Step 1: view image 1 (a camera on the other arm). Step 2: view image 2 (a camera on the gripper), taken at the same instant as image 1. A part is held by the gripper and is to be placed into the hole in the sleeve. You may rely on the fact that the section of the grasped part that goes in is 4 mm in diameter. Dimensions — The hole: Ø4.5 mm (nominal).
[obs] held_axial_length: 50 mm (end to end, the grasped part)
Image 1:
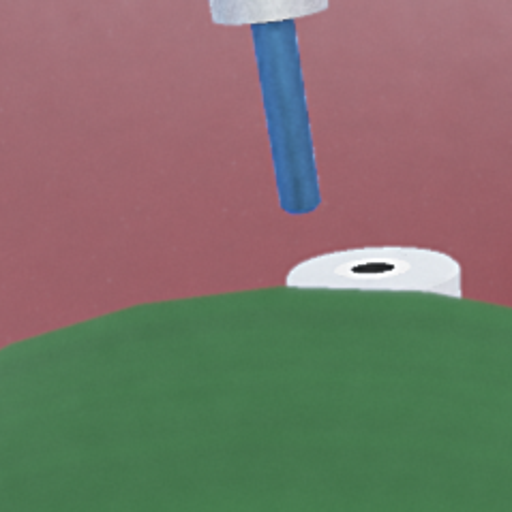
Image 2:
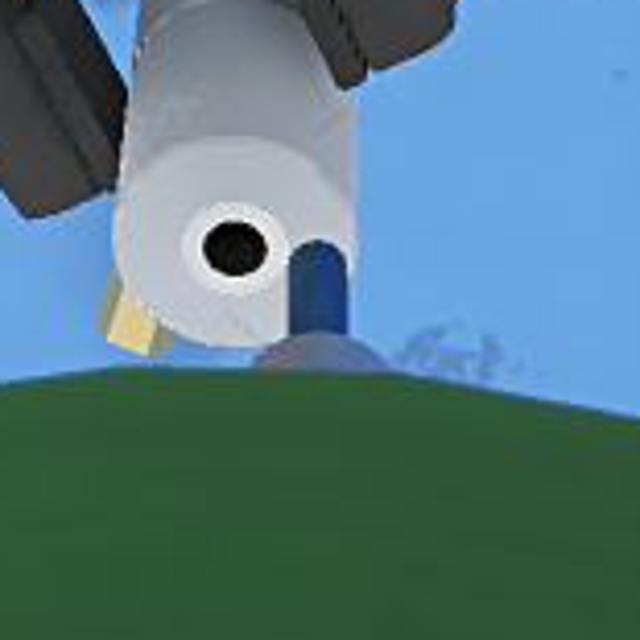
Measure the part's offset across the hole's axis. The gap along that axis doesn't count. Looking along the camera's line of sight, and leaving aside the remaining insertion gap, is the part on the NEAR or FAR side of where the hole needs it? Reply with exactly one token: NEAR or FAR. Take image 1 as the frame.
FAR
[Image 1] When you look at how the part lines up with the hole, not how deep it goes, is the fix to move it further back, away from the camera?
No
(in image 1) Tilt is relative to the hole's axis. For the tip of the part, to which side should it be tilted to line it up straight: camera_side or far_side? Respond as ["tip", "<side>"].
["tip", "camera_side"]
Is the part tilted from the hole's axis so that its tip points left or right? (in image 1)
right
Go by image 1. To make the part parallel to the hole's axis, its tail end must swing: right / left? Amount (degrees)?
3° right
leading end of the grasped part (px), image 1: (301, 209)
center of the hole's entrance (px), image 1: (372, 268)
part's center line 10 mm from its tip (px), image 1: (285, 104)
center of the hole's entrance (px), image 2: (235, 248)
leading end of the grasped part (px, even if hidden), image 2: (317, 263)
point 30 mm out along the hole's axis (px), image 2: (220, 526)
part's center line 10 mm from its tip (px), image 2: (318, 340)
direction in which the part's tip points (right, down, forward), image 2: [-0.03, -0.68, 0.73]
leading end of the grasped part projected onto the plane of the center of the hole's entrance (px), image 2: (318, 212)
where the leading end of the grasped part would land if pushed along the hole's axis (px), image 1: (307, 271)
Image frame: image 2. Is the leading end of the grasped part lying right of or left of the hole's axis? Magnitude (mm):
5.6 mm right
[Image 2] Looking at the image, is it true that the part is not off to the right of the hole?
No
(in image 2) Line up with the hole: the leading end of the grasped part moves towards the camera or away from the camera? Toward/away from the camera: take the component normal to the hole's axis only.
away
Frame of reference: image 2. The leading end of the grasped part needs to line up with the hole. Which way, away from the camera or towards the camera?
away
